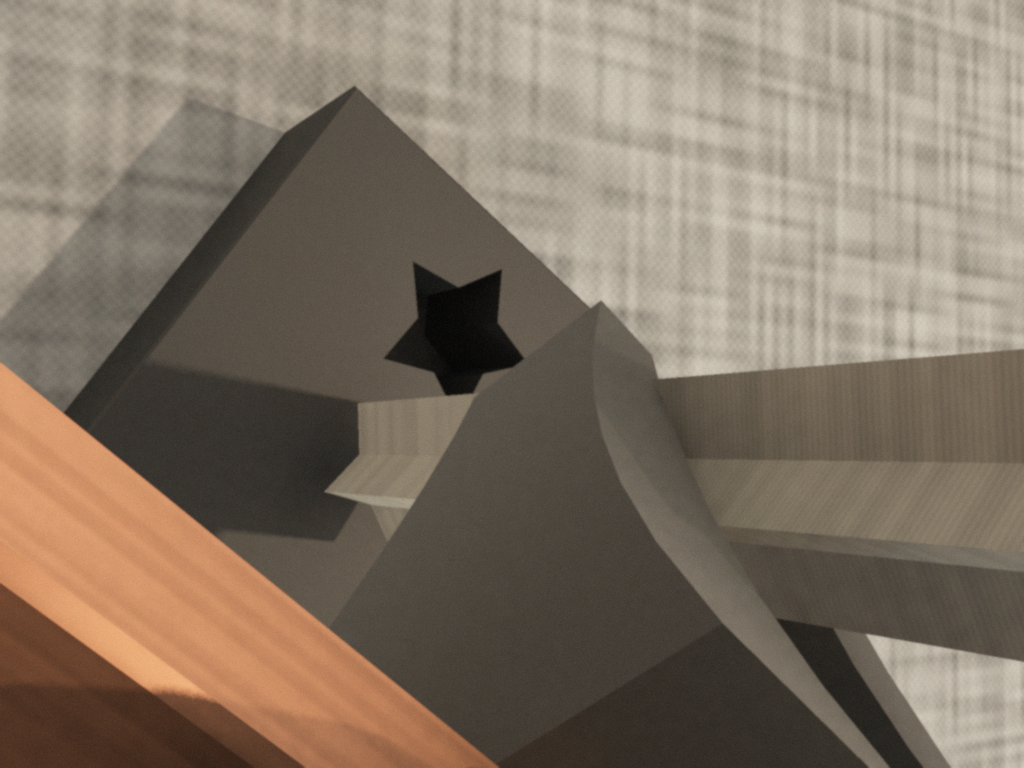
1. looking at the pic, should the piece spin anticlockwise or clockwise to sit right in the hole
anticlockwise
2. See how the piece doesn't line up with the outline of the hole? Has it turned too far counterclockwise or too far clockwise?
clockwise
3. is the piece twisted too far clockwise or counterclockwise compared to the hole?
clockwise
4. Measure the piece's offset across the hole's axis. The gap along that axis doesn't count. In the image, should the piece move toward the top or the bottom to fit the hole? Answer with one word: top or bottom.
top
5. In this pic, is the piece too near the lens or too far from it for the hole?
Too near
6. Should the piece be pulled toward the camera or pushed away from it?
pushed
